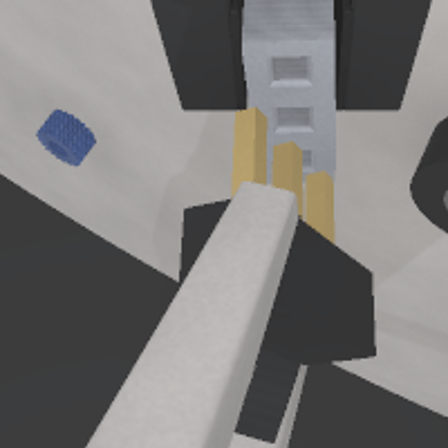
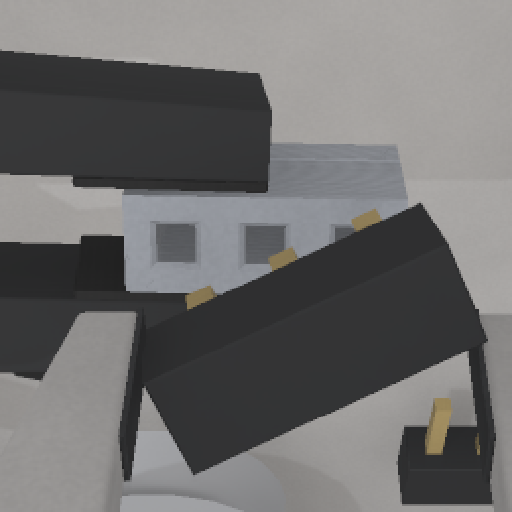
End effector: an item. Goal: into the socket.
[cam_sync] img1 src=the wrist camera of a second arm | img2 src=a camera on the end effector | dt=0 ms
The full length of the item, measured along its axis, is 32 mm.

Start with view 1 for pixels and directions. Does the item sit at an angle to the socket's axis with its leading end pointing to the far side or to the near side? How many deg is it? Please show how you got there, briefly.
If it were straight, the item would be seen about 54° from end-on
It's seen about 62° from end-on
Its rear end leans 62 - 54 = 8° to the far side, so its leading end points to the near side
Final answer: Near side, 8°
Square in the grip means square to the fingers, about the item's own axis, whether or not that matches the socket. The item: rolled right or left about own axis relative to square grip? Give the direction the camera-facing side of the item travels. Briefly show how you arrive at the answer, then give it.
Across its leading end, its midline runs from (278, 150) to (297, 145)
Square in the fingers, that would run from (276, 148) to (298, 148)
So it's rolled about 24° left
Final answer: Left
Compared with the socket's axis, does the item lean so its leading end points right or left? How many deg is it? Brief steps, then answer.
Leading end at (287, 148)
30 mm back along its center line: (287, 326)
If it were straight, that would be at (286, 317)
The difference has a component of 1.1 px right
At about 6.96 px/mm, that's 1.1 / 6.96 = 0.2 mm
Its rear end leans asin(0.2 / 30) = 0° that way
Final answer: 0°
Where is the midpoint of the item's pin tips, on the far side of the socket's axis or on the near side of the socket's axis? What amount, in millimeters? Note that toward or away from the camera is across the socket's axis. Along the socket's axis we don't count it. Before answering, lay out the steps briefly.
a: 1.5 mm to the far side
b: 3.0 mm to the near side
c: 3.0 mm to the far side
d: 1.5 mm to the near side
View 1: leading end at (287, 148), socket at (293, 120)
View 2: leading end at (285, 263), socket at (264, 247)
Let g be the gap along the axis, d the offset away from view 1's camera, and s the offset to the right in view 1
s ≈ -0.9 mm
In view 1 it looks 4.6 mm out along the axis: 0.79 g + 0.61 d = 4.6
In view 2 it looks 3.0 mm across the axis (right is positive): 1.0 d - 0.03 s = 3.0
Solving: g = 3.5 mm, d = 3.0 mm
Final answer: c
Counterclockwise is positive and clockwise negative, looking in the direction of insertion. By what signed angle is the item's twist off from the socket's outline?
+25°
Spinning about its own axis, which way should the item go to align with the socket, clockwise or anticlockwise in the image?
It should go clockwise.
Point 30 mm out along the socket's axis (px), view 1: (292, 286)
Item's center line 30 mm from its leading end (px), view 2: (315, 356)
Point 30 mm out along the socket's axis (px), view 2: (257, 335)
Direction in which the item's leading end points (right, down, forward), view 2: [-0.13, -0.42, 0.90]
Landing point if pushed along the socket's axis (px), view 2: (286, 254)
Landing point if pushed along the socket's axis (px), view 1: (288, 131)
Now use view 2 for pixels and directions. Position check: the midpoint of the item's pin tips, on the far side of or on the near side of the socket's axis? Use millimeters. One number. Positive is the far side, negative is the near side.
0.9
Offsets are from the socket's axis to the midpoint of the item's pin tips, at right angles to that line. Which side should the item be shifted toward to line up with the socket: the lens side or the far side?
the lens side
